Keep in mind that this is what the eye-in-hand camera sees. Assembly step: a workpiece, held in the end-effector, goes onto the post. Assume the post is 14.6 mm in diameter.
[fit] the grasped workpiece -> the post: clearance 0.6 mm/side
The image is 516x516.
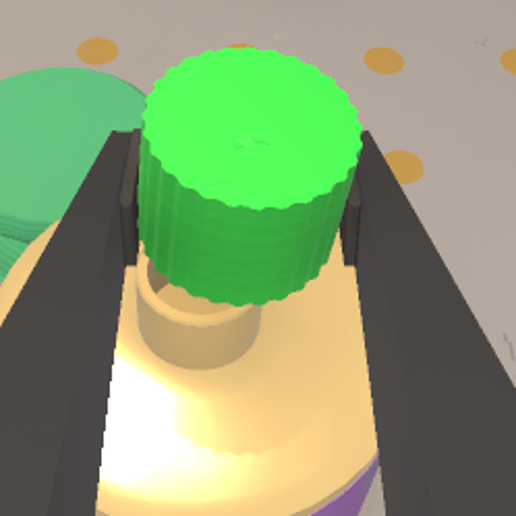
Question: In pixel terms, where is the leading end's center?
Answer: [235, 223]
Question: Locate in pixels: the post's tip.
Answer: [200, 270]
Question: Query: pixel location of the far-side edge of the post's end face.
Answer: [203, 220]
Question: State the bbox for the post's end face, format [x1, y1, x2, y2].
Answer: [135, 220, 265, 324]
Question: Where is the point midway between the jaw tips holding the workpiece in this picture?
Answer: [240, 159]
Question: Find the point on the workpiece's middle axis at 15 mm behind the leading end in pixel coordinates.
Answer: [252, 127]
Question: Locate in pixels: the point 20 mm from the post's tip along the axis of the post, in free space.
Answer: [204, 151]
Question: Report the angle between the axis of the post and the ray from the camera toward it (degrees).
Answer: 35 degrees
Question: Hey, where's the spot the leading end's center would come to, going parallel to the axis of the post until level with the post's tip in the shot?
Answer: [232, 276]
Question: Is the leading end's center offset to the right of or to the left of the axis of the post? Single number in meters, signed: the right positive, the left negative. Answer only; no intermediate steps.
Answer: 0.0035
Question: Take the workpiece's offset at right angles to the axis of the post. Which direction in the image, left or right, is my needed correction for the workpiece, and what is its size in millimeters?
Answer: Left, 3.5 mm
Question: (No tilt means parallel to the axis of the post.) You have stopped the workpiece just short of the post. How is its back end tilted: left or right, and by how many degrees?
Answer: Right, 3°
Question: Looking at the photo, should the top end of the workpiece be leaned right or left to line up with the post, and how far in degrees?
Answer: Left, 3°
